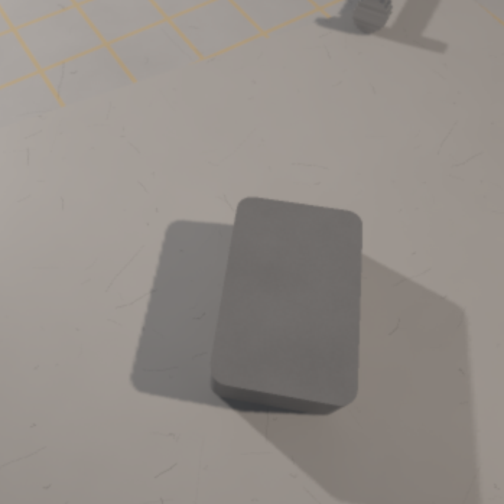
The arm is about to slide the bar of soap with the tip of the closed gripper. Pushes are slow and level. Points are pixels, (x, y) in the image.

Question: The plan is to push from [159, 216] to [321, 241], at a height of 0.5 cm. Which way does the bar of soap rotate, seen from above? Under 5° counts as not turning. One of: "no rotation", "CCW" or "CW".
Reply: CW
